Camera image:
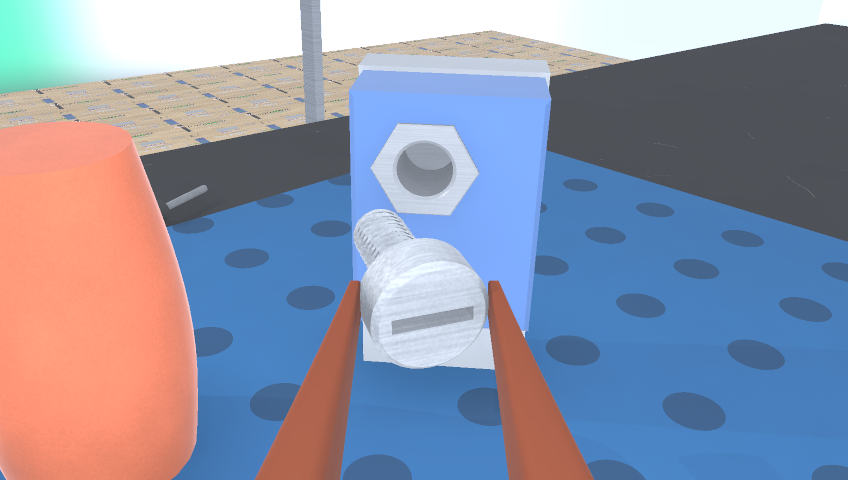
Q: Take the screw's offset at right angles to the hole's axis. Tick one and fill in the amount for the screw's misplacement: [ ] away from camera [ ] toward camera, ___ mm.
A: Away from camera, 17.4 mm
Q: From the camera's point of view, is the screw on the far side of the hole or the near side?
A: The far side
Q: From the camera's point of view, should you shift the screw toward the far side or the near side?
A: The near side
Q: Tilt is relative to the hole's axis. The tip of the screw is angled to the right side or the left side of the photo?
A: It is angled to the left side.
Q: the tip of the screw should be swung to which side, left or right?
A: right
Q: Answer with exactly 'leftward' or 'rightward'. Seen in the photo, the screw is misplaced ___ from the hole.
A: leftward
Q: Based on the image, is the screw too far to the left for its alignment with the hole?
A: Yes
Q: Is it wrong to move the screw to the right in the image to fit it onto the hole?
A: No
